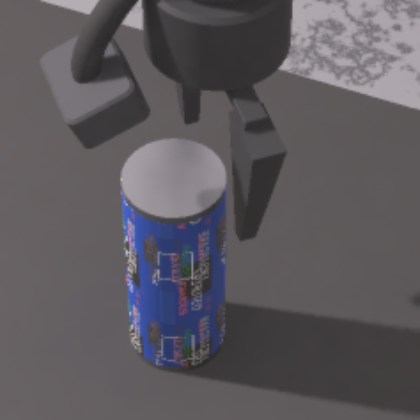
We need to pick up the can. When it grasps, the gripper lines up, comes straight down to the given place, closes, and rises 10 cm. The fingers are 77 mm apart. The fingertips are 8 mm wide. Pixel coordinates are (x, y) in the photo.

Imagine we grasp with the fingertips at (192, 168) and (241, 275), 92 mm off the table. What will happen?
It slips out as the fingers close.
